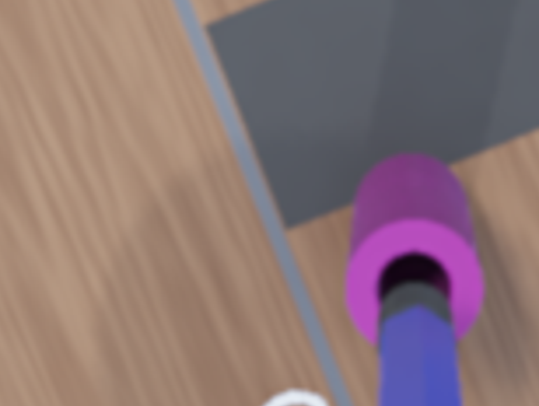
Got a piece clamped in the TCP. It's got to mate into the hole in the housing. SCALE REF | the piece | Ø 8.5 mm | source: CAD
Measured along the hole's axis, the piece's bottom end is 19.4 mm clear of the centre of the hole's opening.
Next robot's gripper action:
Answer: It's lined up and straight, so slide it straight in.
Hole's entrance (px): (414, 289)
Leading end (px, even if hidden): (415, 320)
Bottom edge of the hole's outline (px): (413, 327)
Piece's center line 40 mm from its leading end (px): (418, 398)
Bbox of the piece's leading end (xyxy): [386, 290, 444, 348]
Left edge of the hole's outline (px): (376, 289)
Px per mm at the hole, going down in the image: 8.5
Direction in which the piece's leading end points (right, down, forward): [0.02, -0.35, 0.94]
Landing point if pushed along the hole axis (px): (413, 289)
